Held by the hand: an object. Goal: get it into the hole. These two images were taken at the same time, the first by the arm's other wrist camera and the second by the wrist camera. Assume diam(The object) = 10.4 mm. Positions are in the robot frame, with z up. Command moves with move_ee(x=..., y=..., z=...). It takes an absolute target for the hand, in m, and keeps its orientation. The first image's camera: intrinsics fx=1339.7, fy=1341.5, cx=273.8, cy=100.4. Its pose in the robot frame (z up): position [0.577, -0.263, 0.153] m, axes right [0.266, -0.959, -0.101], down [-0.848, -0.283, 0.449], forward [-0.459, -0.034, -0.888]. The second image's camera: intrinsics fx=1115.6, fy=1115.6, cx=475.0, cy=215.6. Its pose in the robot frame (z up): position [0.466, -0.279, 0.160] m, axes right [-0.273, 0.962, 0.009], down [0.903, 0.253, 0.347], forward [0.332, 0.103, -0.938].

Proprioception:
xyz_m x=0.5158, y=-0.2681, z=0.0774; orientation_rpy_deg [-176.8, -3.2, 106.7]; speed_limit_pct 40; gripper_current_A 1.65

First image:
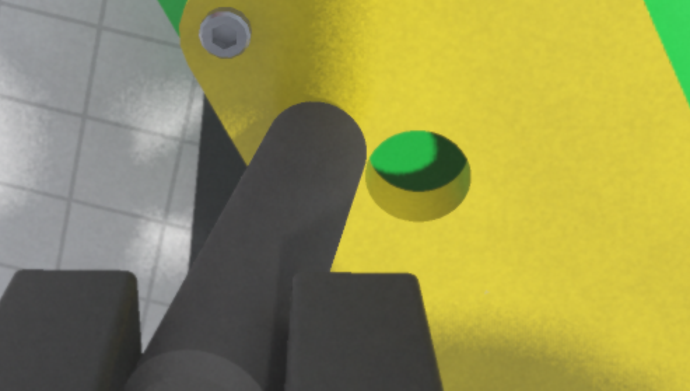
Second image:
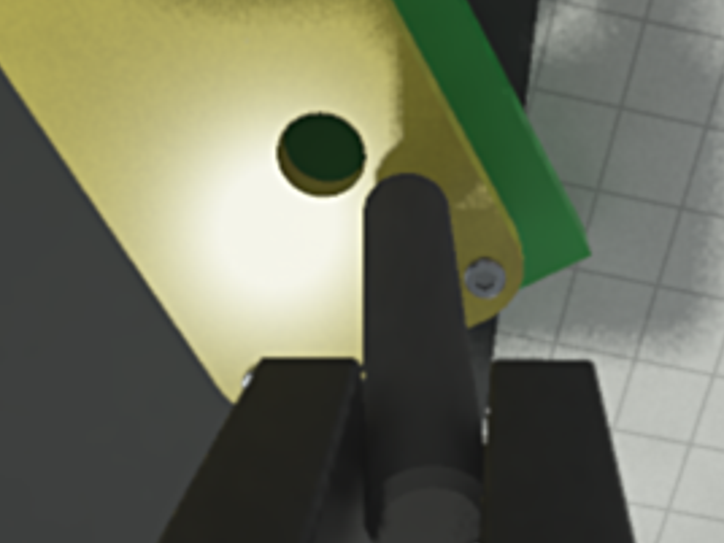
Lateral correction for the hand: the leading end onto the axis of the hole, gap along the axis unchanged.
move_ee(x=0.5135, y=-0.2795, z=0.0774)
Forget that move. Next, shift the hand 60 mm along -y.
move_ee(x=0.5158, y=-0.3281, z=0.0774)
